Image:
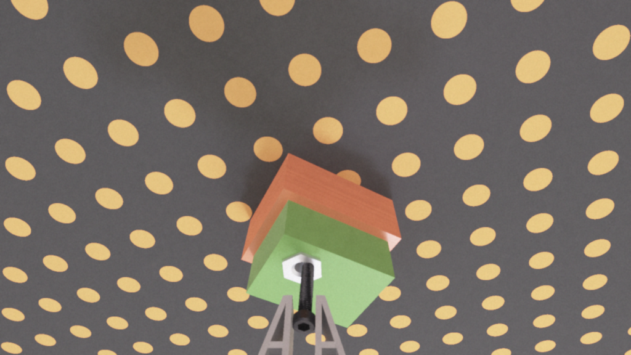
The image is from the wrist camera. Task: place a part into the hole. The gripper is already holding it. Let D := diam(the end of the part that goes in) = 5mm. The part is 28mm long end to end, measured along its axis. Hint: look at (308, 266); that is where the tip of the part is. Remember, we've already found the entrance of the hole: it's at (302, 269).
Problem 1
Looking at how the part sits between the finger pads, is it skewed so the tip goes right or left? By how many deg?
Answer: Right, 1.4°
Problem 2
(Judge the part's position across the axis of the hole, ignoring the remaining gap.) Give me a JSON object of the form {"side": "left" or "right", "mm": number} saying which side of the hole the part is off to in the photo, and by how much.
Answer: {"side": "right", "mm": 2}
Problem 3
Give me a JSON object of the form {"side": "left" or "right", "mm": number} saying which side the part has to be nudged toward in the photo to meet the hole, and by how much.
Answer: {"side": "left", "mm": 2}
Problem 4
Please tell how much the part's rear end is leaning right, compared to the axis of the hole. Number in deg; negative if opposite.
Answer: -1.3
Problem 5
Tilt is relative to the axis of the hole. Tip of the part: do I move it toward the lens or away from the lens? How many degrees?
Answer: Toward the lens, 3.7°
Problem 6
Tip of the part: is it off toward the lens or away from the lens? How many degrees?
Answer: Away from the lens, 3.7°
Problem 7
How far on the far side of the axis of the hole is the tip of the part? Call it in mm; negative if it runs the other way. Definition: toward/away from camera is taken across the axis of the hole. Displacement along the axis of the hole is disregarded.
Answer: -2
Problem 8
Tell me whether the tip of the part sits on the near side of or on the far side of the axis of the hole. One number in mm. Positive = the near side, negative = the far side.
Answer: 2
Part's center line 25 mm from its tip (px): (304, 319)
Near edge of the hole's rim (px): (302, 264)
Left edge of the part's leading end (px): (302, 266)
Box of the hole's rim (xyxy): [294, 264, 310, 275]
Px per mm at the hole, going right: 2.6
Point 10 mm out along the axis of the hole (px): (300, 290)
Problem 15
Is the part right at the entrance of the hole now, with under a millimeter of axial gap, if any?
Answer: Yes
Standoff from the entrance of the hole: 0 mm
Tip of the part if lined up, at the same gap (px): (302, 270)
